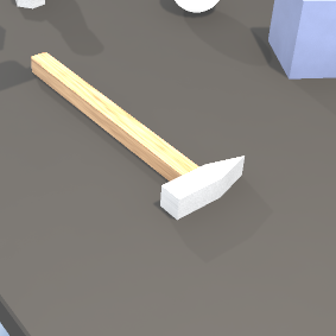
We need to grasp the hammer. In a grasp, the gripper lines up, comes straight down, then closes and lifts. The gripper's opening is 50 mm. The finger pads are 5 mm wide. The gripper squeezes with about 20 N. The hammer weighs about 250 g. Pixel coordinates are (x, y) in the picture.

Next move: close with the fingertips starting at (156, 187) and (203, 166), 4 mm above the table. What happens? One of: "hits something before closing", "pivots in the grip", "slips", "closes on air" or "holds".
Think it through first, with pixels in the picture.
Way in: clear.
The fingers overlap it by 11 mm from their tips.
Width at the pads: 18 mm
Once gripped, the pads press on it head-on.
Weight: about 250 g
Center of mass: (183, 174), 5 mm horizontally from the middle of where it's gripped
The pads can hold that.
Answer: holds
